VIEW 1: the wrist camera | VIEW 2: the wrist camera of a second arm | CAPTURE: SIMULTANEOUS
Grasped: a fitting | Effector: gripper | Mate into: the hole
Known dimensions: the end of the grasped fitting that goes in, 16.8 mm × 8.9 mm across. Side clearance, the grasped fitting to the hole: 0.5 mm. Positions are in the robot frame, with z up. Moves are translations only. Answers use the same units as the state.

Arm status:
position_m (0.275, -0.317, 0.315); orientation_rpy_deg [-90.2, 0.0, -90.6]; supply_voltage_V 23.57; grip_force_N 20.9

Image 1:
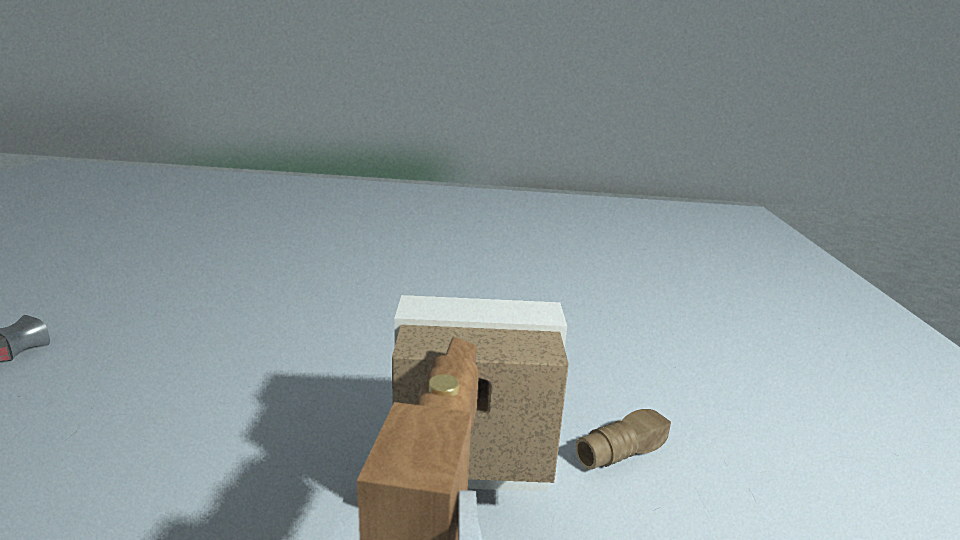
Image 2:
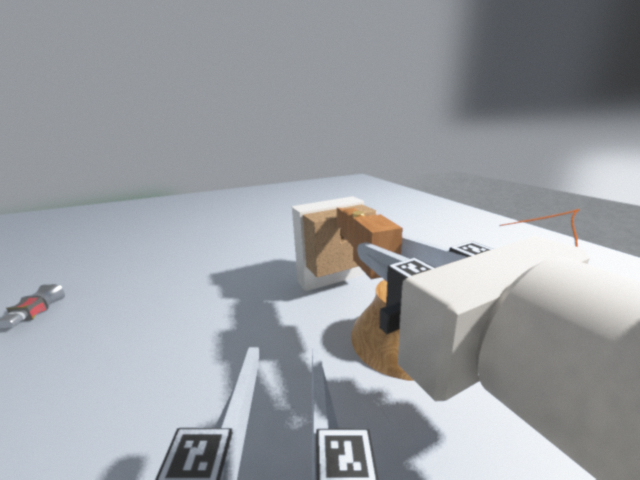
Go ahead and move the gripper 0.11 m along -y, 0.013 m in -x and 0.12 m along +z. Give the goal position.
(0.262, -0.427, 0.435)
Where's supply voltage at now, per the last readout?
23.57 V
